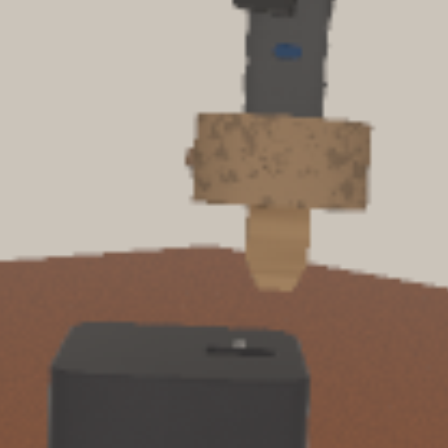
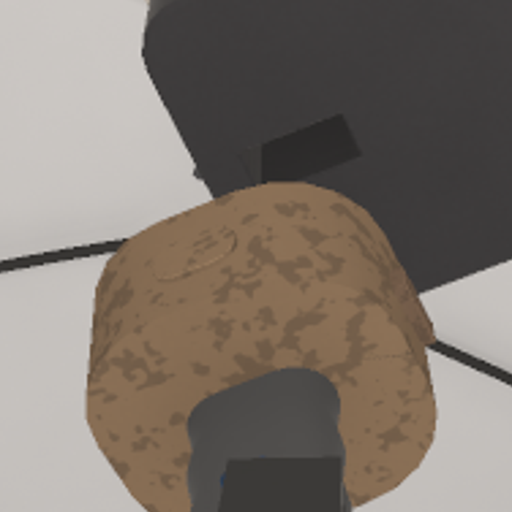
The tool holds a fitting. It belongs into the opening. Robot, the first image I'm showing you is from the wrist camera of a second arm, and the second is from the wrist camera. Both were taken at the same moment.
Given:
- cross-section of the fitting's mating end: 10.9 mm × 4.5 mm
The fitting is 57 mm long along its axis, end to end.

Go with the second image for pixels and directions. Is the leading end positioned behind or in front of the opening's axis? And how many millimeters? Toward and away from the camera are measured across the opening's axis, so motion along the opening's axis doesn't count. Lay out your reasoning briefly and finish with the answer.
The second image: leading end at (254, 226), opening at (300, 155)
The first image: leading end at (274, 289), opening at (239, 351)
Let g be the gap along the axis, d the offset away from the second image's camera, and s the offset to the right in the second image
s ≈ -5.1 mm
In the second image it looks 7.4 mm out along the axis: 0.49 g + 0.87 d + 0.02 s = 7.4
In the first image it looks 11.1 mm out along the axis: 0.98 g + 0.19 d + 0.07 s = 11.1
Solving: g = 11.2 mm, d = 2.3 mm
So: 2.3 mm behind

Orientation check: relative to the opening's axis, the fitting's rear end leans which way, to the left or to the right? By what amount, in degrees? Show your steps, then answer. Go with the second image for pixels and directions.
Leading end at (254, 226)
30 mm back along its center line: (264, 427)
If it were straight, that would be at (250, 403)
The difference has a component of 13.4 px to the right
At about 11.06 px/mm, that's 13.4 / 11.06 = 1.2 mm
Its rear end leans asin(1.2 / 30) = 2° that way, so its leading end points to the left
So: 2° right

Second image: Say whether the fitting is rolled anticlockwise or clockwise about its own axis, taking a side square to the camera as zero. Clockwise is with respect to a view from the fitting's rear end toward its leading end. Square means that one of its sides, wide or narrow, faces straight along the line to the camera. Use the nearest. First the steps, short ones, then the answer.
Across its leading end, its midline runs from (229, 236) to (279, 216)
Square to the camera, that would run from (227, 228) to (282, 225)
So it's rolled about 22° anticlockwise
So: anticlockwise

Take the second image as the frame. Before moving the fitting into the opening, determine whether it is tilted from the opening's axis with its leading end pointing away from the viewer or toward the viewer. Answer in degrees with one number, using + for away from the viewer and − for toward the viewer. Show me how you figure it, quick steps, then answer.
If it were straight, the fitting would be seen about 32° from end-on
It's seen about 37° from end-on
Its rear end leans 37 - 32 = 5° away from the viewer, so its leading end points toward the viewer
So: -5
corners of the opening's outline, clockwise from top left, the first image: (205, 346), (274, 349), (275, 356), (204, 353)
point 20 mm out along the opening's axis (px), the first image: (245, 237)
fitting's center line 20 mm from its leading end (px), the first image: (280, 173)
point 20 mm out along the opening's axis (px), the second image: (303, 251)
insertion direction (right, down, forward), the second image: [-0.06, -0.36, 0.93]
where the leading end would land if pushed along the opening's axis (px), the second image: (255, 174)
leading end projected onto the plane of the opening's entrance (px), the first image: (271, 352)
